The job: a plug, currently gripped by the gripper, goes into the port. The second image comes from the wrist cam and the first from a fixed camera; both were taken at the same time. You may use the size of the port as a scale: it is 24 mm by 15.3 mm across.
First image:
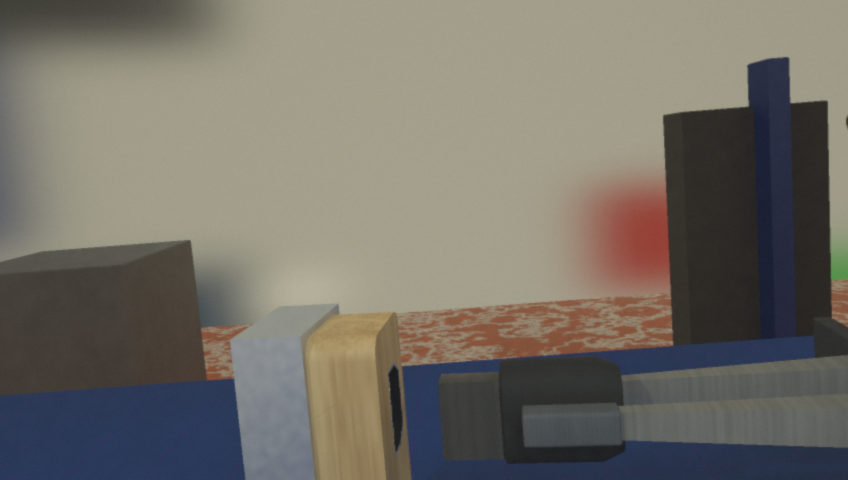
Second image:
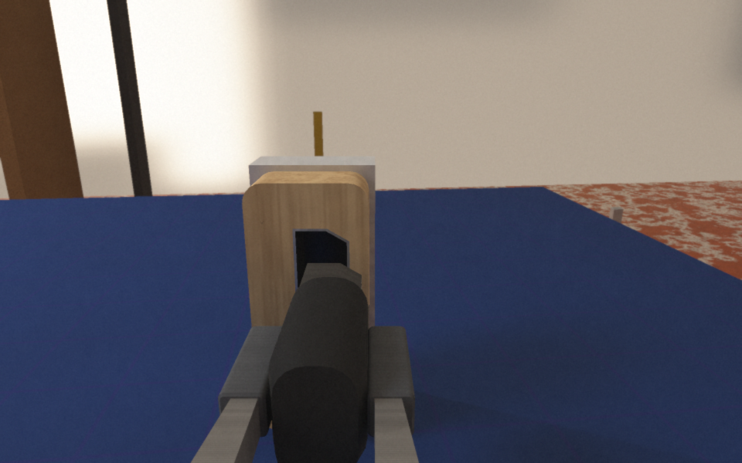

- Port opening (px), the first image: (396, 405)
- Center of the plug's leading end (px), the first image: (443, 413)
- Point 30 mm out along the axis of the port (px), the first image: (496, 401)
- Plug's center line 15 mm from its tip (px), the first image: (492, 411)
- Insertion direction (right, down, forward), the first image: [-0.99, 0.06, 0.13]
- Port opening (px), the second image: (322, 268)
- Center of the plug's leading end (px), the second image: (335, 301)
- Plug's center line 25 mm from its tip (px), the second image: (328, 347)
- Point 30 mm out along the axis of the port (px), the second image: (310, 313)
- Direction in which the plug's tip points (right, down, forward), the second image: [0.00, -0.29, 0.96]
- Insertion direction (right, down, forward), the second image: [0.00, -0.29, 0.96]
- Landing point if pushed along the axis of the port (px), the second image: (338, 283)
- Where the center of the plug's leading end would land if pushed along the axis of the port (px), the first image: (400, 414)

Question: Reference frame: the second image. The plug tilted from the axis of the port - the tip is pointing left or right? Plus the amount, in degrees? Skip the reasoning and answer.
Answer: 0.1° right

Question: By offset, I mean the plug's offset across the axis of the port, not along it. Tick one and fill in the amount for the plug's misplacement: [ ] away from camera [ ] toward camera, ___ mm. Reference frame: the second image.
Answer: Away from camera, 3.6 mm

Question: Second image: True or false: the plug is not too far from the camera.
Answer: False
